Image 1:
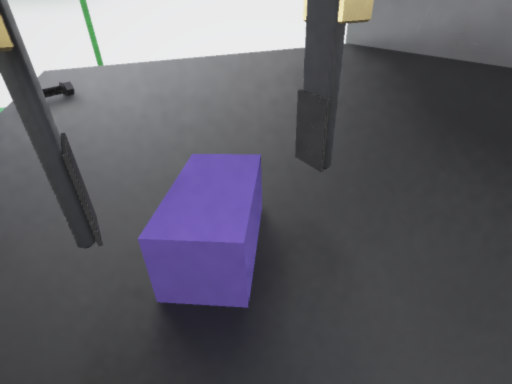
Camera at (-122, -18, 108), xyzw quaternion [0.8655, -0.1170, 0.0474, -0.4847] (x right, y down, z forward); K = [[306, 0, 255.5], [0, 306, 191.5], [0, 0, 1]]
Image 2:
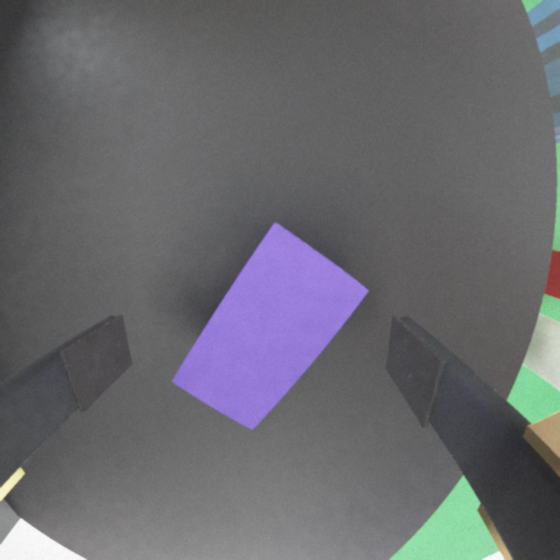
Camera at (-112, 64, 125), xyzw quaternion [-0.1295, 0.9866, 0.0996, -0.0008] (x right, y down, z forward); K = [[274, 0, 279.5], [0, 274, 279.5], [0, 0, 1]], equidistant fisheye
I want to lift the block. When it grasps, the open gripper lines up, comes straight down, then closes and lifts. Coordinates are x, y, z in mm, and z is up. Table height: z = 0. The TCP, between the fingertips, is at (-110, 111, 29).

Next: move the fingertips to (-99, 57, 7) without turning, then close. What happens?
It slips out as the fingers close.

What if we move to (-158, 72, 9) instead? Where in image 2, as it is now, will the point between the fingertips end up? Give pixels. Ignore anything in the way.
(382, 272)
